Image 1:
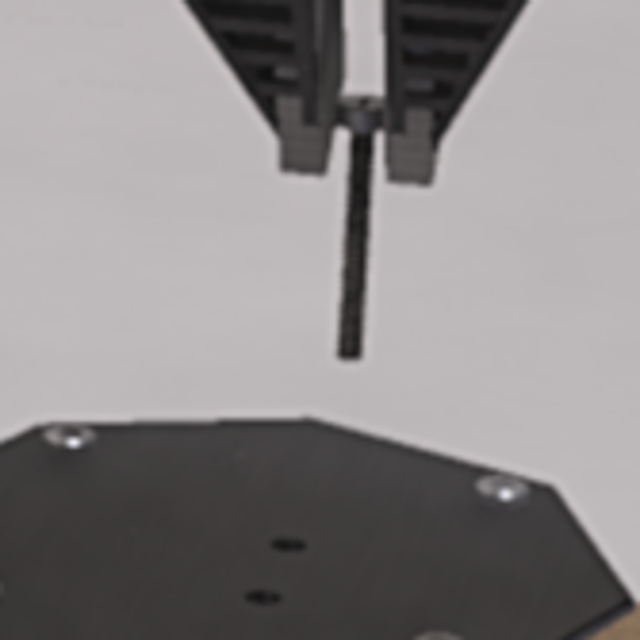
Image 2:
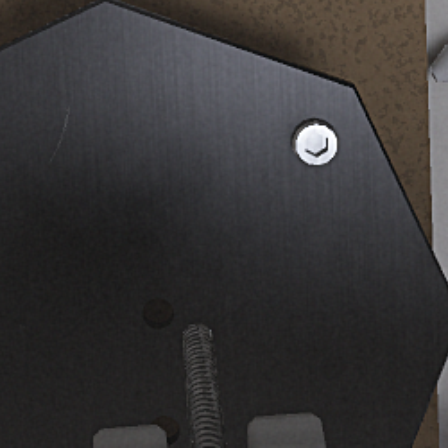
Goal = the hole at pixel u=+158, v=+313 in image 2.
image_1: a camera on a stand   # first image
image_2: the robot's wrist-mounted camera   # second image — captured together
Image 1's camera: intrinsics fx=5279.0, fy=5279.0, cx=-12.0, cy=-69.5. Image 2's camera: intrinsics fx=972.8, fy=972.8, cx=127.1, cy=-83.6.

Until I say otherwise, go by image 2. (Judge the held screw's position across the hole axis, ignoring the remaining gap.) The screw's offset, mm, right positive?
4 mm
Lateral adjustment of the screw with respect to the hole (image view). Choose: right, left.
Left
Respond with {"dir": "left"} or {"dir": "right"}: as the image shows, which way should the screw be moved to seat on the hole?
{"dir": "left"}
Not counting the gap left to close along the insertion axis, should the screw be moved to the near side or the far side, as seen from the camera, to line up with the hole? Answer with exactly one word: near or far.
far
